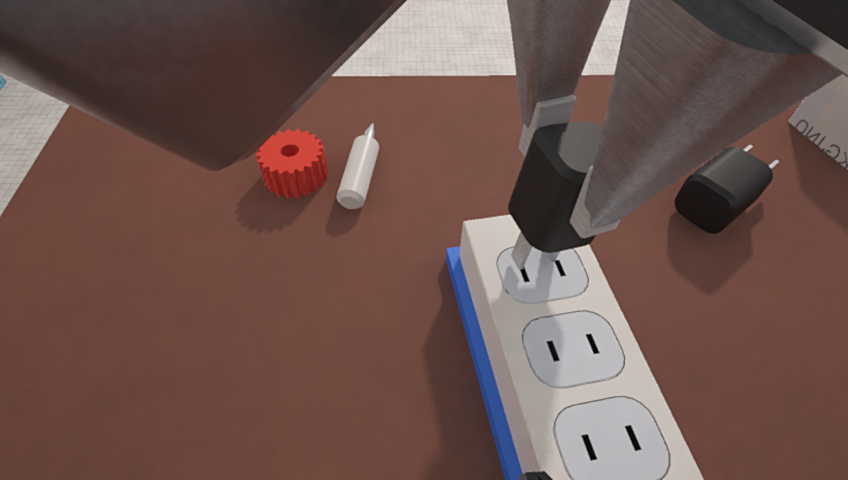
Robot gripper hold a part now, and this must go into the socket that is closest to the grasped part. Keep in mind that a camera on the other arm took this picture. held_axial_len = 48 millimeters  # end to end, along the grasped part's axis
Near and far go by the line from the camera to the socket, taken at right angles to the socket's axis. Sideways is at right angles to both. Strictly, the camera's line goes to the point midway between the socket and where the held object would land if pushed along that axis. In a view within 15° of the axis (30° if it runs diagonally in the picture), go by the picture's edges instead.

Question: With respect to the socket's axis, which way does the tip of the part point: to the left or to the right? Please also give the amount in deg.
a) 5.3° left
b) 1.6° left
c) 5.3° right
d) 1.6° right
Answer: a
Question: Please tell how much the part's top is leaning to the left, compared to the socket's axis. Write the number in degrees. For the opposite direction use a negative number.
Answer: -5.3
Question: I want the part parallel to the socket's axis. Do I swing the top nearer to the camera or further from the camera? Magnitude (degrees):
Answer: Nearer, 5.9°
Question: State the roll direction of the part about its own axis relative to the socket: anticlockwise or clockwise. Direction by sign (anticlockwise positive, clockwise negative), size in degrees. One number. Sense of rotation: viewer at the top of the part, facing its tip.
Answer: 9.0
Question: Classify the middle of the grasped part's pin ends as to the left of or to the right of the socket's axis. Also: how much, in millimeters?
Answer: Left, 4 mm
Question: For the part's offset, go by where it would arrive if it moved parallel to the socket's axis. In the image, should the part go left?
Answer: No
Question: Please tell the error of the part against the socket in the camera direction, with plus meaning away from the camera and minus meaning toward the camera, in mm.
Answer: +3 mm
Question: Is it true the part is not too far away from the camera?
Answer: No
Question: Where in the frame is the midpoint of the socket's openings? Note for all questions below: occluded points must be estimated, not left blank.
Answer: (542, 270)
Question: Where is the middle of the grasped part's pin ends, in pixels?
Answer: (532, 259)
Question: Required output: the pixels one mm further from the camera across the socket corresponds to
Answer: 2.4
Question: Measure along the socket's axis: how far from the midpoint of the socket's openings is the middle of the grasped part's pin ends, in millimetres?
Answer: 1 mm
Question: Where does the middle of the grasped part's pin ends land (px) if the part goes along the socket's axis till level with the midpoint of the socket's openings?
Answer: (532, 261)
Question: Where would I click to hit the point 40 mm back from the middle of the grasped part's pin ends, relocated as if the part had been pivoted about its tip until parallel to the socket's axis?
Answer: (558, 174)
